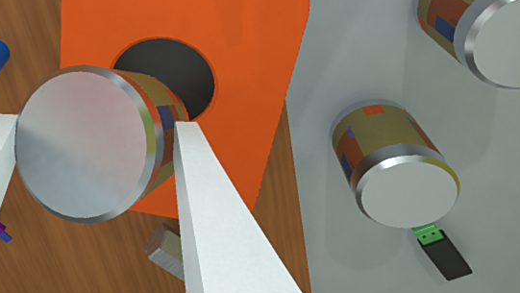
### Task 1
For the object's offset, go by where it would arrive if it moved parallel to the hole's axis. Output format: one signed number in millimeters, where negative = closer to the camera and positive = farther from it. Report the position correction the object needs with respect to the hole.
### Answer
1.8
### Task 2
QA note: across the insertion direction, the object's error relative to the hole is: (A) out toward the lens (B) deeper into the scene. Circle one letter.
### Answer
A
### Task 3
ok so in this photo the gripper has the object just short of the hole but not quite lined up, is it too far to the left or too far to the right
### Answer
too far to the left
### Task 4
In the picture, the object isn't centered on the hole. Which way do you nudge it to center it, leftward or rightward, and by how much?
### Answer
Rightward, 7.2 mm
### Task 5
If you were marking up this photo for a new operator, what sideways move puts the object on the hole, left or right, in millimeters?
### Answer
Right, 7.2 mm
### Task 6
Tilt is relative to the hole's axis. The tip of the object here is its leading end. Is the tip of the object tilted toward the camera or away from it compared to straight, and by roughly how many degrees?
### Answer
Away from the camera, 29°
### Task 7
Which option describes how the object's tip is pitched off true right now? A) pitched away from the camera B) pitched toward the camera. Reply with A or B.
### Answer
A
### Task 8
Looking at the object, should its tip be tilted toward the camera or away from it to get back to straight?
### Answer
toward
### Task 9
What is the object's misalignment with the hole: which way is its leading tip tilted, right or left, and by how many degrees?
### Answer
Right, 15 degrees
